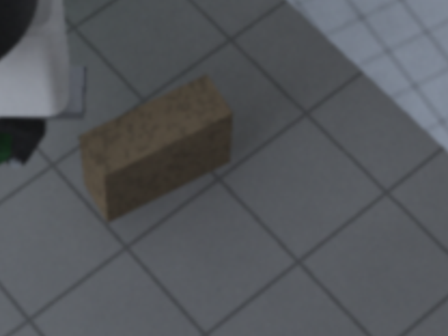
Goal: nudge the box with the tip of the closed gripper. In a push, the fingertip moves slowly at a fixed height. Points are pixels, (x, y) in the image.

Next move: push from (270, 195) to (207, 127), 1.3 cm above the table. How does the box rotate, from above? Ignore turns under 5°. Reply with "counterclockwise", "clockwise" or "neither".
counterclockwise
